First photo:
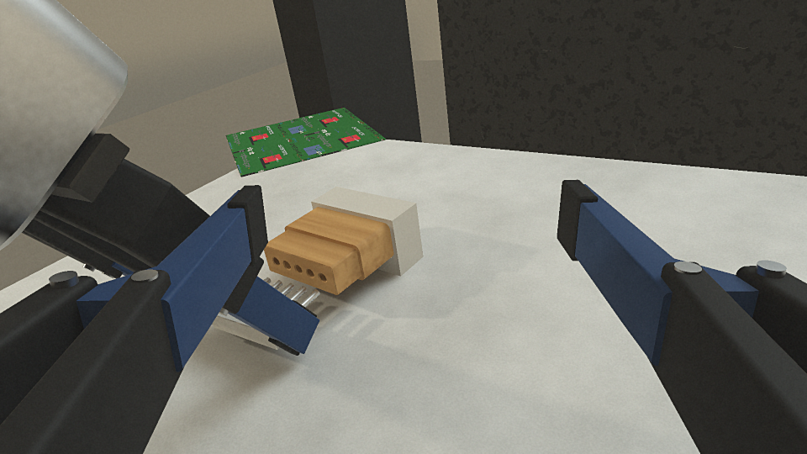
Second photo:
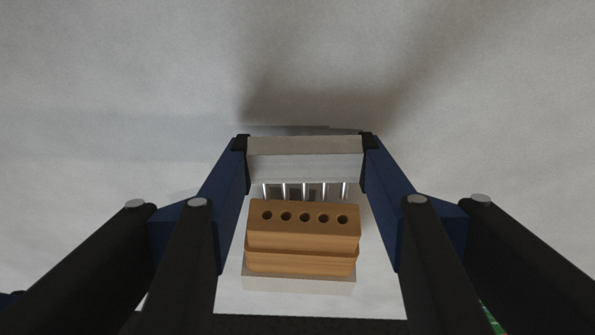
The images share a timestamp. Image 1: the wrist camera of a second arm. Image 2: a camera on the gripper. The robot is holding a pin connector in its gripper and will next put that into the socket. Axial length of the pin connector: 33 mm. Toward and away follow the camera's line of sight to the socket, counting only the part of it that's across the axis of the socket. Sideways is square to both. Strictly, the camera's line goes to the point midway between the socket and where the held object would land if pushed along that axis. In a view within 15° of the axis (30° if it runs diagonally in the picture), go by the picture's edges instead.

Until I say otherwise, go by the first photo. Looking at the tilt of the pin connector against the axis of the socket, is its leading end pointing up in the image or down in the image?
up
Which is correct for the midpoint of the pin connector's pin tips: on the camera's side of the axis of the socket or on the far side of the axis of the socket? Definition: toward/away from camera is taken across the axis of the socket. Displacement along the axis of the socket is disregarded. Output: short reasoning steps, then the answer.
The first photo: leading end at (292, 285), socket at (298, 269)
The second photo: leading end at (305, 197), socket at (304, 216)
Let g be the gap along the axis, d the offset away from the first photo's camera, and s the offset downward in the first photo
s ≈ 4.6 mm
In the first photo it looks 6.7 mm out along the axis: 0.86 g + 0.51 d - 0.01 s = 6.7
In the second photo it looks -0.8 mm across the axis (right is positive): 0.75 d - 0.66 s = -0.8
Solving: g = 6.1 mm, d = 3.0 mm
So: far side
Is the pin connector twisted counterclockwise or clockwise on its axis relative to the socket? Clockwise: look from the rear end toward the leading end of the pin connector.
counterclockwise
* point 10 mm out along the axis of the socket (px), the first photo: (282, 280)
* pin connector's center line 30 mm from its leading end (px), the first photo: (245, 325)
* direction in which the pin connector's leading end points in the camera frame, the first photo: [0.53, -0.51, 0.68]
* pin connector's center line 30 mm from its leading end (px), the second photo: (304, 150)
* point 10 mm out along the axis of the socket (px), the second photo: (306, 204)
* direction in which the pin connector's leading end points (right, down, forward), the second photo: [0.02, 0.63, 0.78]
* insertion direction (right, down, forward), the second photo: [-0.05, 0.59, 0.81]
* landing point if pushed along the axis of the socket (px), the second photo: (304, 205)
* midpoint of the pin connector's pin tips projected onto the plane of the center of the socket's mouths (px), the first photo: (301, 279)
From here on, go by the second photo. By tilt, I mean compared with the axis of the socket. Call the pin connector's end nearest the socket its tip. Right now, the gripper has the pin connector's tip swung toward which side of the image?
Right
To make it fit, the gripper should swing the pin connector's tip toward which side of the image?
Left
